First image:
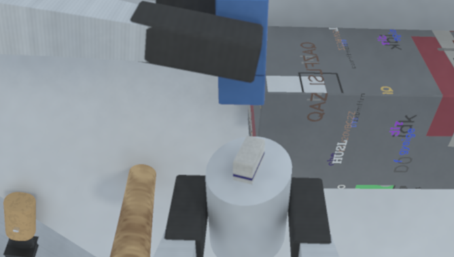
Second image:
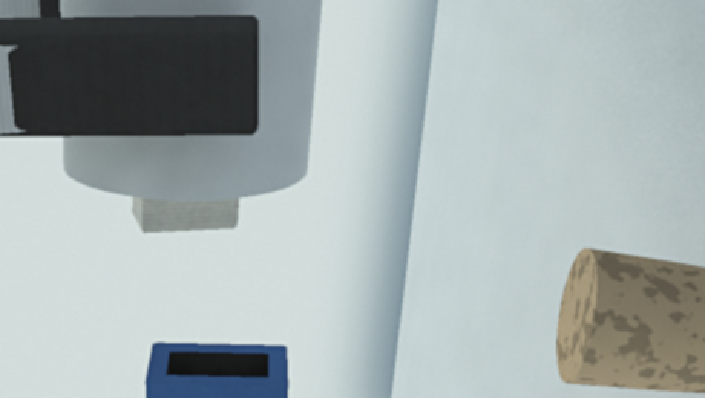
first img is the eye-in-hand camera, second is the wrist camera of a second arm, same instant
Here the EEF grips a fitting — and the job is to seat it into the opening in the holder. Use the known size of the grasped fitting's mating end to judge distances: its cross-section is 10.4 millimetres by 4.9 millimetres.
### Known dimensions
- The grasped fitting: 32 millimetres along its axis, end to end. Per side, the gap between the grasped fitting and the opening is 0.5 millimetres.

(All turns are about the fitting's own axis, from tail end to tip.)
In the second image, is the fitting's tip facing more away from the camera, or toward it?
away

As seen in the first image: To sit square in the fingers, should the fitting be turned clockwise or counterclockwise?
counterclockwise

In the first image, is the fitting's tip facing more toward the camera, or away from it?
toward

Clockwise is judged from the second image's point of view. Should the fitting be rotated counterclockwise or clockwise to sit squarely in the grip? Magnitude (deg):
17.2° clockwise

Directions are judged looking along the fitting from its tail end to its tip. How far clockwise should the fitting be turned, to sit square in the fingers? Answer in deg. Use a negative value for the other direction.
17.2
